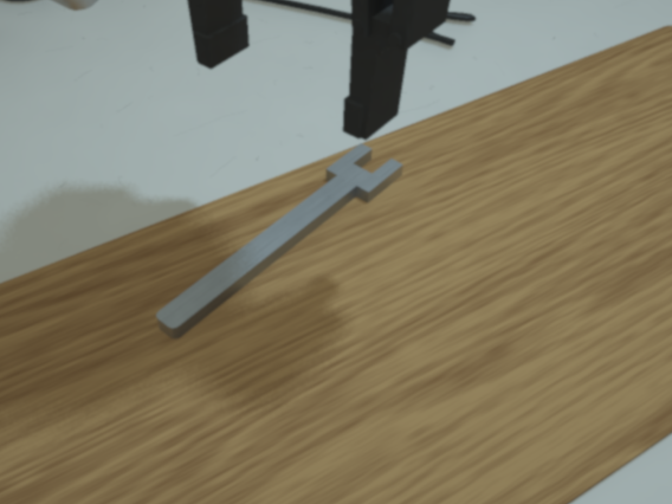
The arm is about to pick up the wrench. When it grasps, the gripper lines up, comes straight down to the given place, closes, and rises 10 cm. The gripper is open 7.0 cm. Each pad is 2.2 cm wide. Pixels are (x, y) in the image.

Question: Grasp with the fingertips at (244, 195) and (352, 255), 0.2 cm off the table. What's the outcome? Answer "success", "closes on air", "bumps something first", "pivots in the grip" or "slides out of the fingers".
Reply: success
